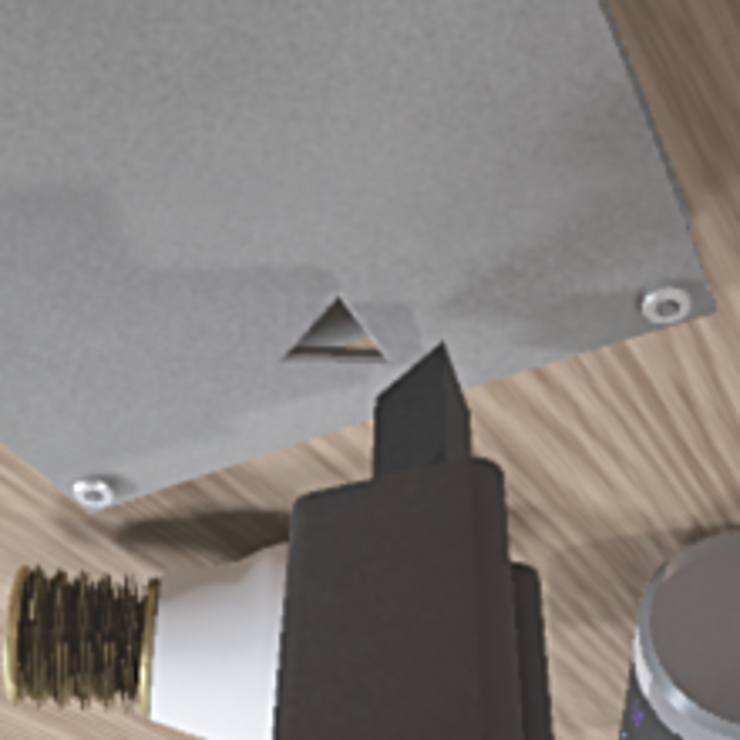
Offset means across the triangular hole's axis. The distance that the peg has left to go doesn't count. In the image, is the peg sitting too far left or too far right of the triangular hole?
Right
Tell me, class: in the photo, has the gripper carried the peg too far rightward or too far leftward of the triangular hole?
It has carried it too far rightward.
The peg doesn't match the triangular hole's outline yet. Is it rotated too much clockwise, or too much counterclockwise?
It's rotated too much clockwise.
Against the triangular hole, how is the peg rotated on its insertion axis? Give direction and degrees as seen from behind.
Clockwise 8°
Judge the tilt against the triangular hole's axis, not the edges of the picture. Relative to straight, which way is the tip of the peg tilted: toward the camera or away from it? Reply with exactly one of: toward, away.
away
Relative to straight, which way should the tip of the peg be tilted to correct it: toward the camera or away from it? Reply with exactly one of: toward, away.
toward
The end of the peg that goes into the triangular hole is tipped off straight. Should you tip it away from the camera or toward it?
toward
